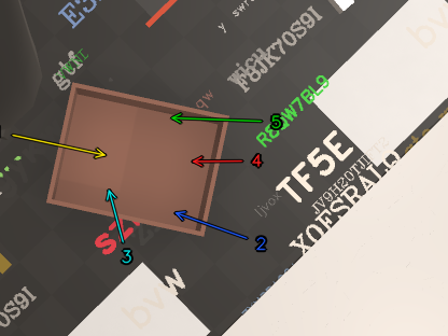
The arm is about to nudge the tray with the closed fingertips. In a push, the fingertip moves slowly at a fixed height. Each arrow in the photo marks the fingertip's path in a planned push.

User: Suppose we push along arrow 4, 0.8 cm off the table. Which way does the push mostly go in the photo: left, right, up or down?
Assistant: left

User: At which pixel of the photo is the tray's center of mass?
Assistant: (136, 161)

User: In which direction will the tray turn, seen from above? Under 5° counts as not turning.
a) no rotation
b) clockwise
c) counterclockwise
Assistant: a
